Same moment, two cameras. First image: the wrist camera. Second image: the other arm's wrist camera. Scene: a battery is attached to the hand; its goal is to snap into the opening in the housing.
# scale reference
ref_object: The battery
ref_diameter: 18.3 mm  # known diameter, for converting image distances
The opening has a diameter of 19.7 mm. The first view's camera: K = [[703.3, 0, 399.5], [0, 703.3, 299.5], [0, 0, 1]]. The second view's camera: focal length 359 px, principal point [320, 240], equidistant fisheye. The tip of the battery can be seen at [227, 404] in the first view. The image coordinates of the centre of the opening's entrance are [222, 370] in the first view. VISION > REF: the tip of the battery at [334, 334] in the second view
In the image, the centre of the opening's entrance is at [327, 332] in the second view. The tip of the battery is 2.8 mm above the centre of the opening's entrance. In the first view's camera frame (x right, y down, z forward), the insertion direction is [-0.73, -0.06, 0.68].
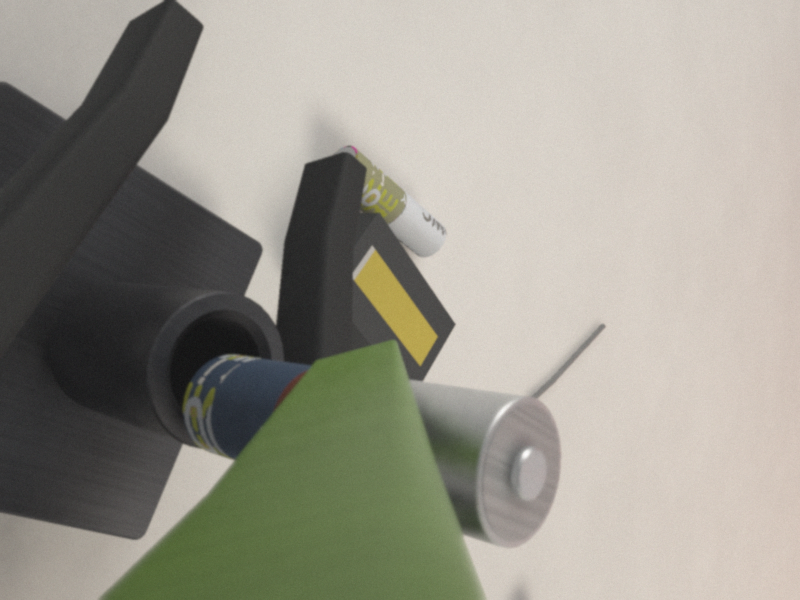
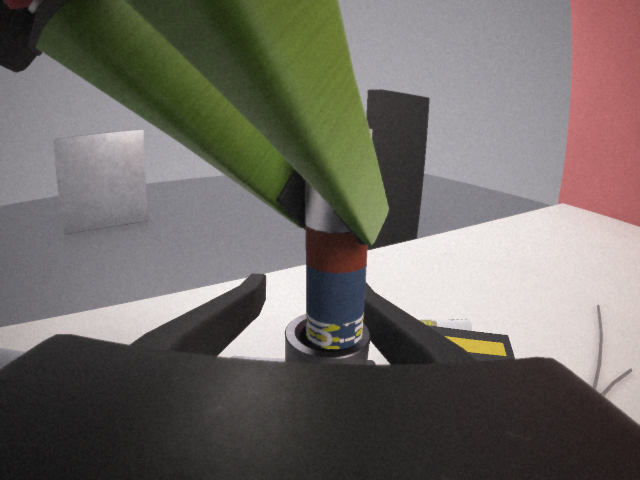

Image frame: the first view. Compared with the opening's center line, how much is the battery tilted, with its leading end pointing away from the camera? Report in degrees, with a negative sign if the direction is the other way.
+1
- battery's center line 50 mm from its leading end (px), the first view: [430, 450]
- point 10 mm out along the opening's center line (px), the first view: [253, 377]
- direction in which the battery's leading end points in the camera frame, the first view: [-0.72, -0.03, 0.69]
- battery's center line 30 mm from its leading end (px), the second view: [336, 248]
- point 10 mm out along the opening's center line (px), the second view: [329, 307]
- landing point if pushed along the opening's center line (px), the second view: [333, 341]
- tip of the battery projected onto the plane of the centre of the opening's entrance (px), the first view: [218, 401]

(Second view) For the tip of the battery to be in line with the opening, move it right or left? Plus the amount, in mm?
left, 2.3 mm
